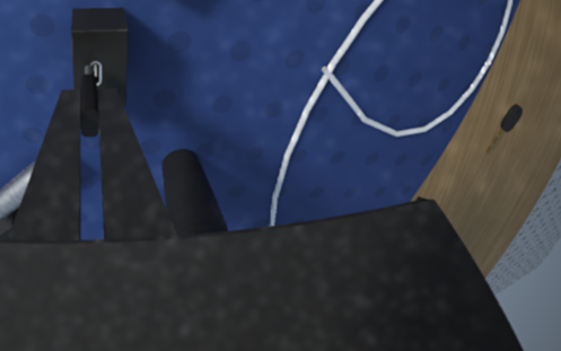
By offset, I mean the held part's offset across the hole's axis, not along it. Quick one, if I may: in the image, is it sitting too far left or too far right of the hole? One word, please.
left

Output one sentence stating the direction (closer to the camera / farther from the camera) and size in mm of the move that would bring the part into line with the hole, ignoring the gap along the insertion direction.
Move it 2 mm farther from the camera.

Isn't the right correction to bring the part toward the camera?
No

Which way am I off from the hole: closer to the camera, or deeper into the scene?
Closer to the camera.
